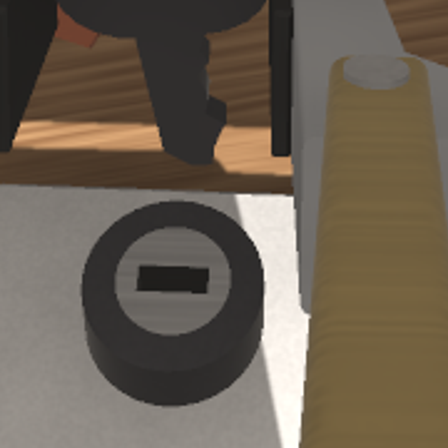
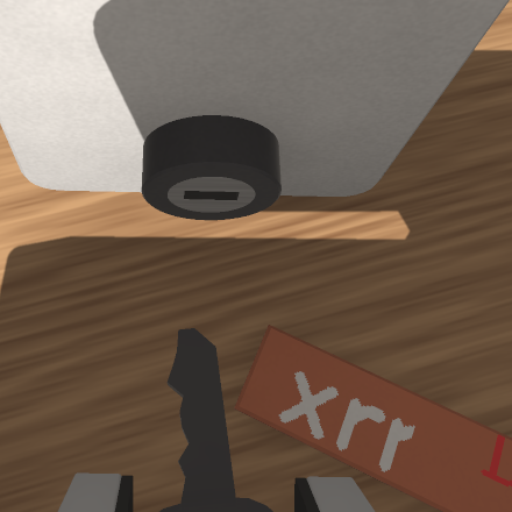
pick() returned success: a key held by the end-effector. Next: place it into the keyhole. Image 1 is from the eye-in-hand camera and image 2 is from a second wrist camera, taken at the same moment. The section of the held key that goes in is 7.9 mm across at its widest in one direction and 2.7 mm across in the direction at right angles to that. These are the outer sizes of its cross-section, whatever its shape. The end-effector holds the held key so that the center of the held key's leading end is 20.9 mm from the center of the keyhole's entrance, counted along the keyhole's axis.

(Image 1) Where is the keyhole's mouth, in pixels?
[173, 279]
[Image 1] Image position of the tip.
[202, 154]
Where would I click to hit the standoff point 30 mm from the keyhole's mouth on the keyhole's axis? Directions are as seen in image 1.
[165, 119]
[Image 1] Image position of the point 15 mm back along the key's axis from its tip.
[183, 69]
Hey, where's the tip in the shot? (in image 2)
[186, 331]
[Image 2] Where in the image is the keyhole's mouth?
[211, 195]
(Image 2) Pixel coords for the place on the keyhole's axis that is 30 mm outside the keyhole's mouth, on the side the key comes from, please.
[213, 394]
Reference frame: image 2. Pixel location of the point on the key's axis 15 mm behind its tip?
[198, 439]
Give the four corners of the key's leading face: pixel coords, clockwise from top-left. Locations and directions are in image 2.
[178, 329], [194, 328], [194, 332], [178, 334]
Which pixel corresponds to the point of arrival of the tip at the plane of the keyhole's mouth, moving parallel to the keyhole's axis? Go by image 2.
[187, 201]
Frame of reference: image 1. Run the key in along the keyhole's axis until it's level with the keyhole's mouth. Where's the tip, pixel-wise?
[204, 261]
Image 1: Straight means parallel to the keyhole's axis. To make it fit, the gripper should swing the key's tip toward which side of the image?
Left
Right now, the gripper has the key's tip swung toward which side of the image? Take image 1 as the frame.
Right
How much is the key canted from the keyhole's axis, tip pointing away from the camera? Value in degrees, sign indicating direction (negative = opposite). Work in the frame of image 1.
1
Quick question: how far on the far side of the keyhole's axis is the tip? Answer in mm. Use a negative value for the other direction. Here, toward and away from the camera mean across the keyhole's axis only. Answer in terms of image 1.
2.1
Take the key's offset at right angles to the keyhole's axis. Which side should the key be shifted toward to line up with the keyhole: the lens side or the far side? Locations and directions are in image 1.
the lens side
